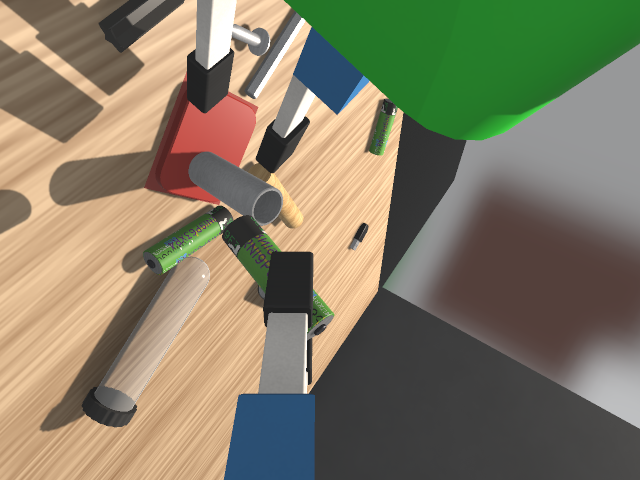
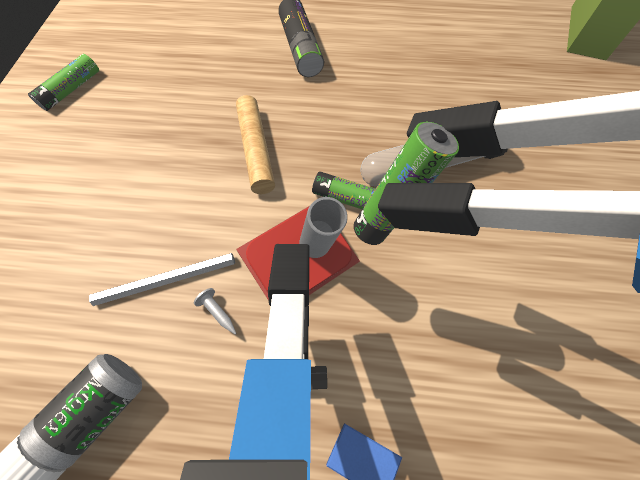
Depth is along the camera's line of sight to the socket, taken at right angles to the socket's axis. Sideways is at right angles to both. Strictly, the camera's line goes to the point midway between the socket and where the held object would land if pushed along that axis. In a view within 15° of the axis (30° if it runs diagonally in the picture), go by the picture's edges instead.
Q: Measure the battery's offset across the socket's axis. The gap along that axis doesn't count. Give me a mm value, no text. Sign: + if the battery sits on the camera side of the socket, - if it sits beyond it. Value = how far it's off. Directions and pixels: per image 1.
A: 11.9
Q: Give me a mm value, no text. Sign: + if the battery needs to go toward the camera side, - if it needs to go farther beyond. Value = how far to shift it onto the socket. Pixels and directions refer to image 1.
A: -11.9
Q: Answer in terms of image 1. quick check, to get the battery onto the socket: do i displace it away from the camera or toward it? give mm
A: away from the camera, 11.9 mm
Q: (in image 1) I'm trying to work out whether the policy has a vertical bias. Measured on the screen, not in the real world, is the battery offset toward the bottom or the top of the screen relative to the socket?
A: Bottom
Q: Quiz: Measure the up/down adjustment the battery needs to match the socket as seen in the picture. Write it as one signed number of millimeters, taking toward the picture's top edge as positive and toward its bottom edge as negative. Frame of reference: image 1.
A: +13.5 mm
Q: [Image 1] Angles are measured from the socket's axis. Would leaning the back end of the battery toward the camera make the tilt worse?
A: No
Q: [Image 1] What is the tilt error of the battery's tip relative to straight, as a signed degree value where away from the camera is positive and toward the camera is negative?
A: -14°
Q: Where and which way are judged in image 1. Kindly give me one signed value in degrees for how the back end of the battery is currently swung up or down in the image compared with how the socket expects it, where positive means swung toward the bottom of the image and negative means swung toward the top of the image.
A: +15°
